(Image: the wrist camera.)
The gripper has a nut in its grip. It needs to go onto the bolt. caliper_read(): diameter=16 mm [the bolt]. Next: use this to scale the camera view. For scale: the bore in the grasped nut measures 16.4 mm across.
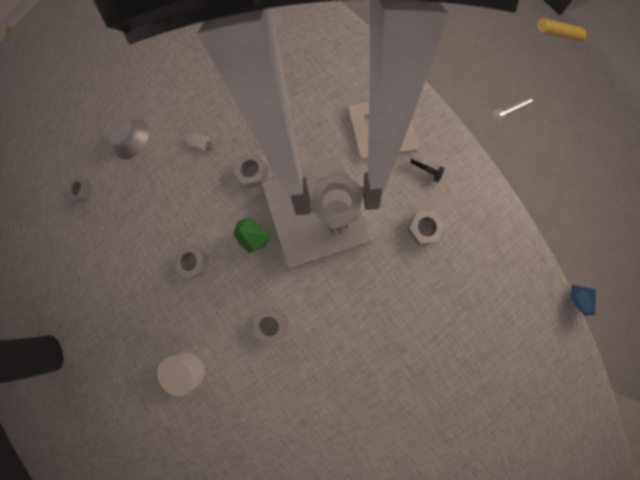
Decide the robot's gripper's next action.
It's lined up and straight, so push it straight on.
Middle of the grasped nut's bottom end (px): (337, 203)
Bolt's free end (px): (337, 211)
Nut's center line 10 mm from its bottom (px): (336, 199)
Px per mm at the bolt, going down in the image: 1.6
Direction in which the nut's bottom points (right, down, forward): [0.06, 0.11, 0.99]
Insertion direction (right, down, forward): [0.06, 0.11, 0.99]
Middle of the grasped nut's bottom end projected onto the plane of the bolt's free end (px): (337, 211)
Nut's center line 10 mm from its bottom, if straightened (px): (336, 199)
